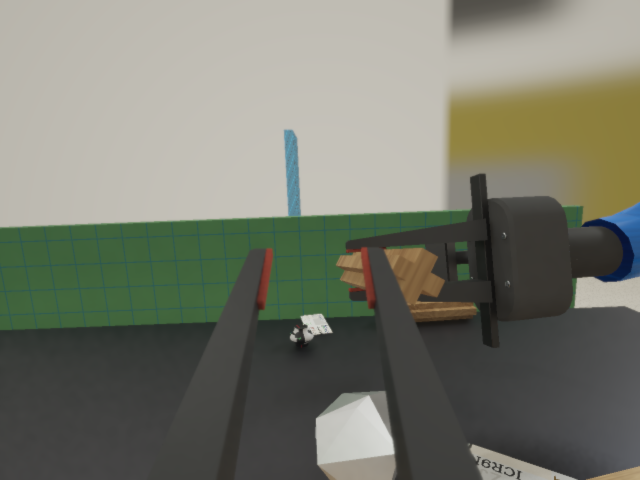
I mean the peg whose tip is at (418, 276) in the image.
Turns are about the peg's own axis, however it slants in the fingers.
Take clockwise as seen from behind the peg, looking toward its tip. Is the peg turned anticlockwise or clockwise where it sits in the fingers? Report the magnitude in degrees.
Anticlockwise, 32°
